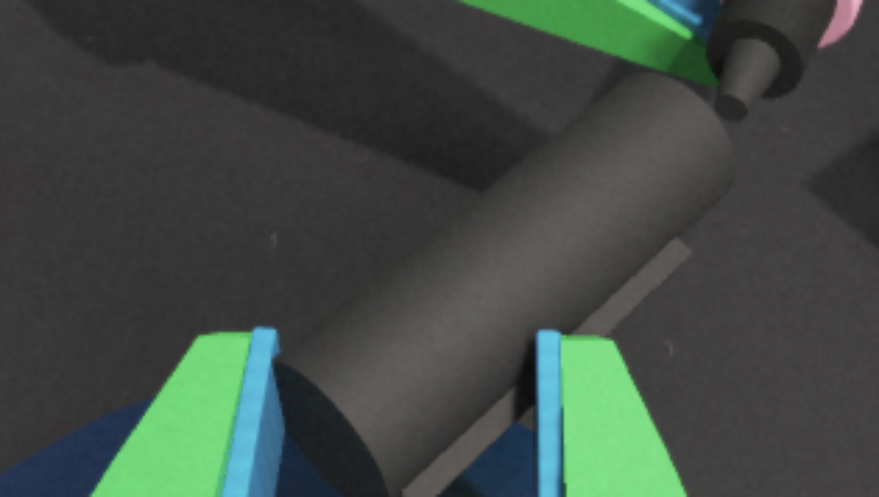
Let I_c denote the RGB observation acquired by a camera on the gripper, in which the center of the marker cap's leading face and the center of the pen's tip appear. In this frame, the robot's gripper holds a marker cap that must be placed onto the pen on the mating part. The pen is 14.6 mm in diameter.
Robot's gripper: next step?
Swing the marker cap's tail end 18° to the right and 4° nearer to the camera, pivoting on its leading end. Move the marker cap 5 mm to the right and 2 mm further from the camera. Then push it straight on.
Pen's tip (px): [730, 108]
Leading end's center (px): [674, 137]
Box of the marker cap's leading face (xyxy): [616, 71, 737, 200]
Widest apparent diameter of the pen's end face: 35 px
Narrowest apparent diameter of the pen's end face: 25 px
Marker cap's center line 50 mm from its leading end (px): [365, 402]
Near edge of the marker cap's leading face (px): [694, 90]
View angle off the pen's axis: 44°
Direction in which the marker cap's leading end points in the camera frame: [0.68, -0.50, 0.54]
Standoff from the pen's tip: 11 mm
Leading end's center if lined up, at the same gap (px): [703, 166]
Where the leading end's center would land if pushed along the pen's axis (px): [703, 80]
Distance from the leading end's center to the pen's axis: 5 mm
